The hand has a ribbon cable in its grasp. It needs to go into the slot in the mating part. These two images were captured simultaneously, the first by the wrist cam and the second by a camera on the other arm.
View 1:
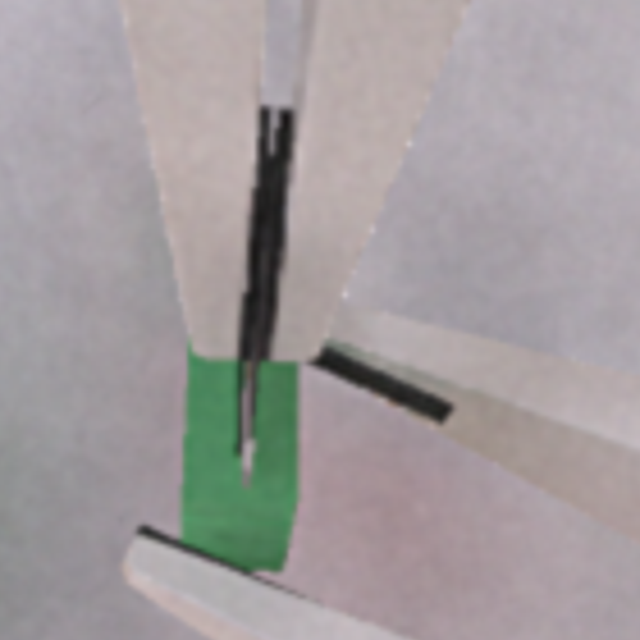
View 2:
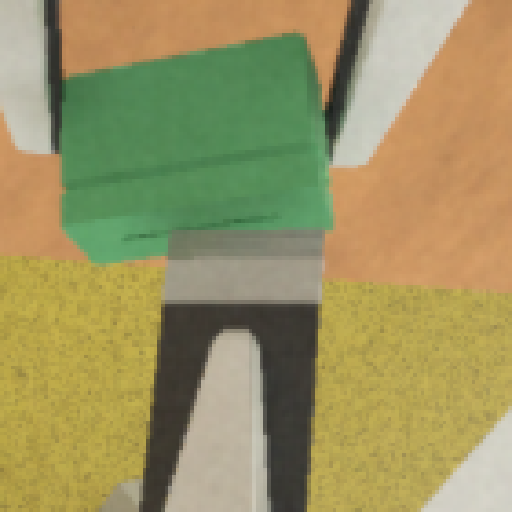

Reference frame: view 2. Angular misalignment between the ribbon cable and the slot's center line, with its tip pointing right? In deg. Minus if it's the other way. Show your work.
Tip at (246, 231)
10 mm back along its center line: (239, 302)
If it were straight, that would be at (250, 302)
The difference has a component of 10.8 px left
At about 7.82 px/mm, that's 10.8 / 7.82 = 1.4 mm
Its tail end leans asin(1.4 / 10) = 8° that way, so its tip points right
=> 8

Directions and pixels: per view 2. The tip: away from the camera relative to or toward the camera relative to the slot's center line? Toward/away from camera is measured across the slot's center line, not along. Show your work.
View 2: tip at (246, 231), slot at (199, 228)
View 1: tip at (247, 419), slot at (243, 381)
Let g be the gap along the axis, d the offset away from view 2's camera, and s the offset to the right in view 2
s ≈ 6.2 mm
In view 2 it looks 0.6 mm out along the axis: 0.91 g + 0.42 d - 0.01 s = 0.6
In view 1 it looks 0.9 mm across the axis (right is positive): -0.99 d - 0.15 s = 0.9
Solving: g = 1.6 mm, d = -1.8 mm
=> toward

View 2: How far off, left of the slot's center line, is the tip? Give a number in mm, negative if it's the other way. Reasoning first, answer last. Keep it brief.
Tip at (246, 231), slot at (199, 228)
Gap along the axis ≈ 1.6 mm
Pushed straight in, it lands at (245, 219)
Its miss has a component of 46.6 px right
Scale that way ≈ 7.54 px/mm
Offset = 46.6 / 7.54 = 6.2 mm
=> -6.2

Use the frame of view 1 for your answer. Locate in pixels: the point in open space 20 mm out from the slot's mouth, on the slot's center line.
(251, 296)

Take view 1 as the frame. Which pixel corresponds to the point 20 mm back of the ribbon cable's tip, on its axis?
(256, 316)

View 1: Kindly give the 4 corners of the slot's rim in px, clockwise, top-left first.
(240, 311), (249, 311), (246, 454), (236, 454)

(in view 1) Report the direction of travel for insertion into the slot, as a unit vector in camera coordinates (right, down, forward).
[-0.01, 0.45, 0.89]

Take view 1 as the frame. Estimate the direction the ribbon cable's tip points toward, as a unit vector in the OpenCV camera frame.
[-0.02, 0.57, 0.82]

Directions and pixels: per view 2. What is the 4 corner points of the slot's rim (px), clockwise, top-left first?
(122, 238), (276, 214), (278, 218), (125, 241)

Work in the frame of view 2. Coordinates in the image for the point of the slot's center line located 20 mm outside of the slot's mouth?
(205, 371)

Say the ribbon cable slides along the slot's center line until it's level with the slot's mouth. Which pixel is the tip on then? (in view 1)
(246, 425)
